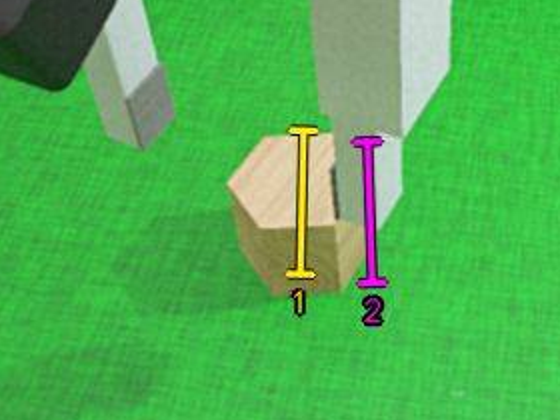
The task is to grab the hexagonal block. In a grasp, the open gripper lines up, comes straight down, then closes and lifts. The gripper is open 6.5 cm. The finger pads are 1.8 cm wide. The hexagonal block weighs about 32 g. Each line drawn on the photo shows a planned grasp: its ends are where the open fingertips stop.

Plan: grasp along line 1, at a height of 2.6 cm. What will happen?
It's held firmly, and lifts cleanly.
